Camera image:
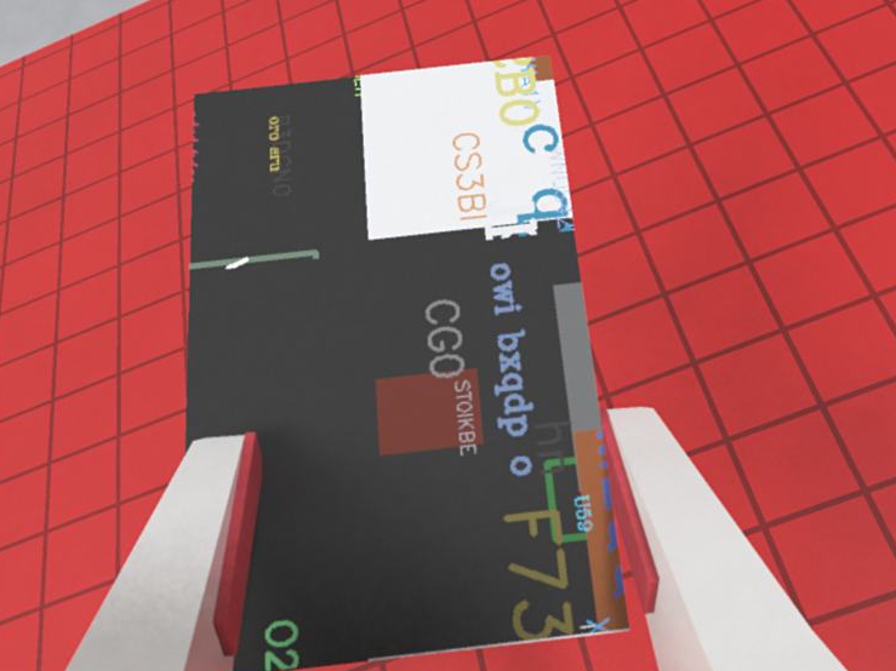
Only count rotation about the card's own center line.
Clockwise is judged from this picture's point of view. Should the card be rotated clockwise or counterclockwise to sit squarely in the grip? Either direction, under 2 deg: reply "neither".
Clockwise
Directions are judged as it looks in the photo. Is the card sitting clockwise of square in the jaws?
No
